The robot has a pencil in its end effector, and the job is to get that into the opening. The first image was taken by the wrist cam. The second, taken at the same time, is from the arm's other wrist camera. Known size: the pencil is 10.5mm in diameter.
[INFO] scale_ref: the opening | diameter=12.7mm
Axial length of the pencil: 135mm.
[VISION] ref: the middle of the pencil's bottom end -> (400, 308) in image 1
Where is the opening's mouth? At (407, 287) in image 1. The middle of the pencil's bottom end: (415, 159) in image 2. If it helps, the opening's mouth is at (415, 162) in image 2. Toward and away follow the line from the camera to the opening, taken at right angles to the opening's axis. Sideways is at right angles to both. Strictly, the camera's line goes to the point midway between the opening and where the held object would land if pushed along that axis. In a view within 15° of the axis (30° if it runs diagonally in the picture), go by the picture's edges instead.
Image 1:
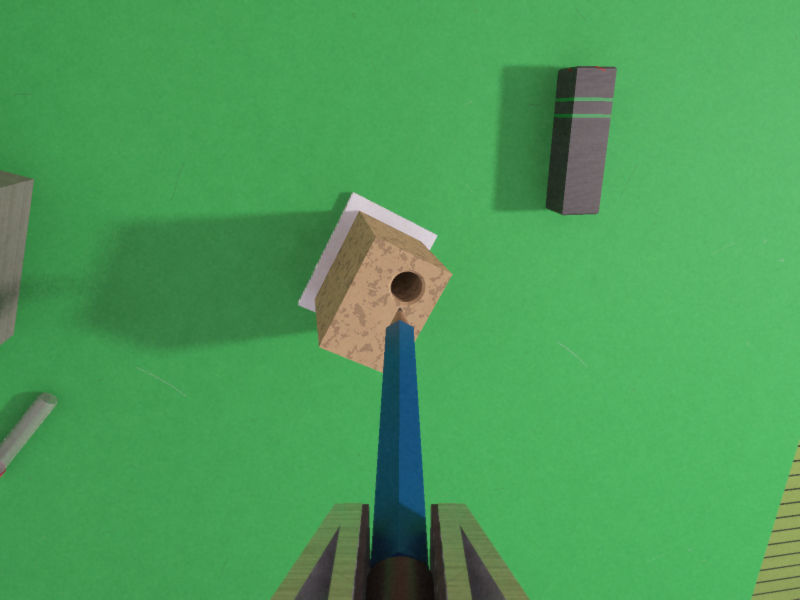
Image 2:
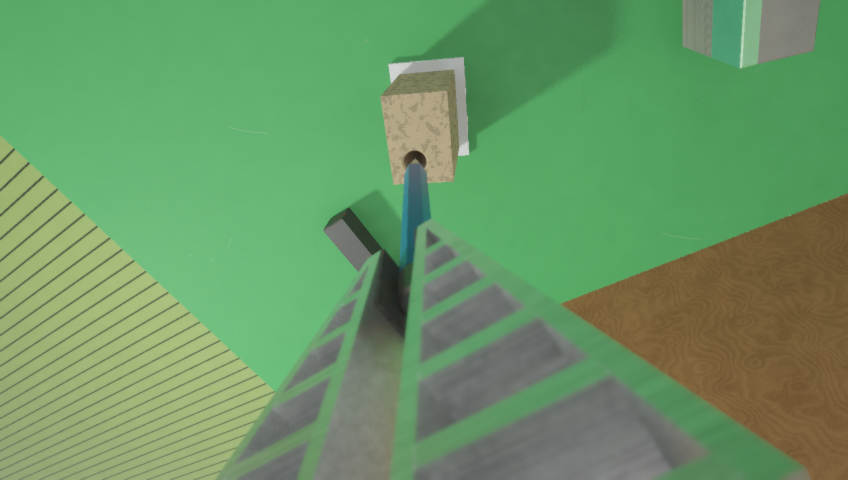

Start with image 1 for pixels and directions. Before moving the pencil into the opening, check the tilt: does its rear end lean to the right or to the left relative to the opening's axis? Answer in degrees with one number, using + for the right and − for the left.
-9
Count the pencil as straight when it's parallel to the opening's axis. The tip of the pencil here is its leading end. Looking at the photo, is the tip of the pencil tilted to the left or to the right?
To the right.
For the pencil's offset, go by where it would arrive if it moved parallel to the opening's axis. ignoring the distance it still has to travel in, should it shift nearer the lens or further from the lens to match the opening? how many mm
nearer the lens, 1 mm
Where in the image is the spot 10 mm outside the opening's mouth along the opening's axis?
(412, 295)
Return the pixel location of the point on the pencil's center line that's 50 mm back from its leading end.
(400, 370)
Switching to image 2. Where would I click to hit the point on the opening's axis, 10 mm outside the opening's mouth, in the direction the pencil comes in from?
(412, 169)
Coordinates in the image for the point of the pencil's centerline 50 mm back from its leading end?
(415, 191)
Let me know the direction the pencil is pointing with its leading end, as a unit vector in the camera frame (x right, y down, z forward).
[-0.02, -0.43, 0.90]
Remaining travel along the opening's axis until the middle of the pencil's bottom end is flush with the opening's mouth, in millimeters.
12 mm
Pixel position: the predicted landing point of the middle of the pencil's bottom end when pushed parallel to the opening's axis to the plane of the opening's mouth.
(418, 151)
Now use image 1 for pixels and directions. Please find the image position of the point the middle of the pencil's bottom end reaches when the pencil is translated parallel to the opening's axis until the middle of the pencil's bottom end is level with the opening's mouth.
(394, 298)
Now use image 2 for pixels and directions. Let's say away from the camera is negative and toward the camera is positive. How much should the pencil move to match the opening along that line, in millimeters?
-6 mm
